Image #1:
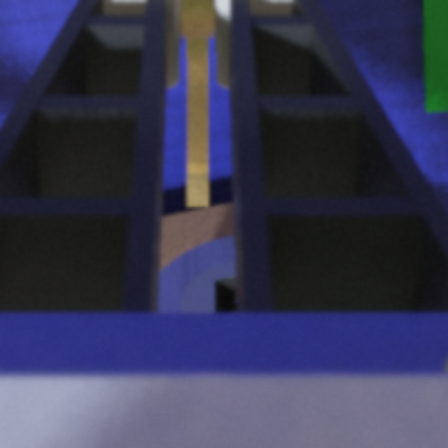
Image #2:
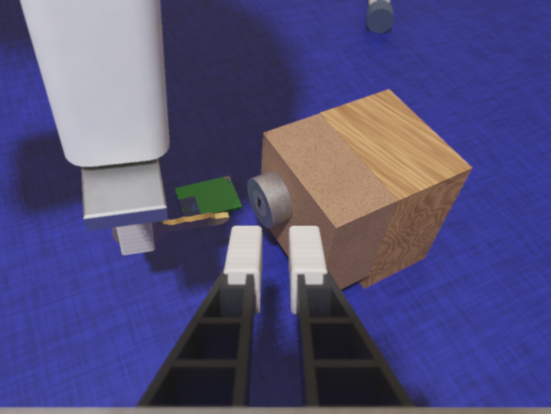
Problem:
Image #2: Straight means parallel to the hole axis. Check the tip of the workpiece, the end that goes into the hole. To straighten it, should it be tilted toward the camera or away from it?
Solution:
Away from it
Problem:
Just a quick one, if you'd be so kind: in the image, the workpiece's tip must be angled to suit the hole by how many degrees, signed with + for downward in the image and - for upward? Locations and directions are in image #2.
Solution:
-14°
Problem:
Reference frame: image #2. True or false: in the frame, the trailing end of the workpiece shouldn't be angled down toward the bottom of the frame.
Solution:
False
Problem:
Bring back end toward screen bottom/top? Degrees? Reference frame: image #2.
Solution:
Toward screen bottom, 14°
